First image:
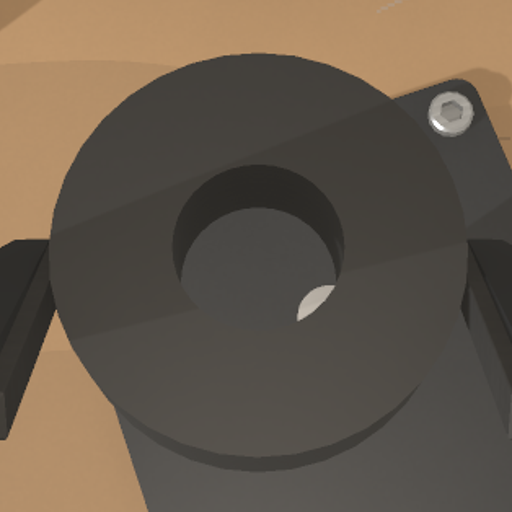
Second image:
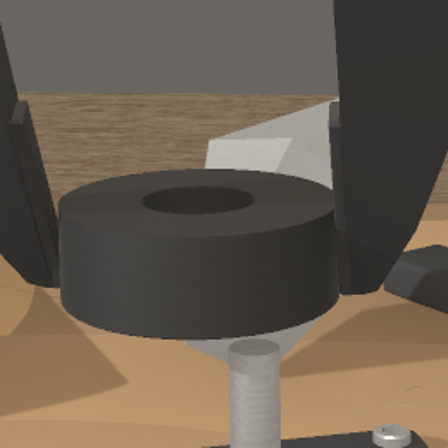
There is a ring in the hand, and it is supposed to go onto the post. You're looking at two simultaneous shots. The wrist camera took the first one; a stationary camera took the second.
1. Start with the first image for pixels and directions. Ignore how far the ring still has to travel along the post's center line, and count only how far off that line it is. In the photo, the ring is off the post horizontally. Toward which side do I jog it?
The right side
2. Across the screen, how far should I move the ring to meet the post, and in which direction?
8.6 mm to the right
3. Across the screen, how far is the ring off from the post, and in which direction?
8.6 mm to the left
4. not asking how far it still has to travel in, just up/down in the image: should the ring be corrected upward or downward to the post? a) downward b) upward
a
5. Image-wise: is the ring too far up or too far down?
Too far up
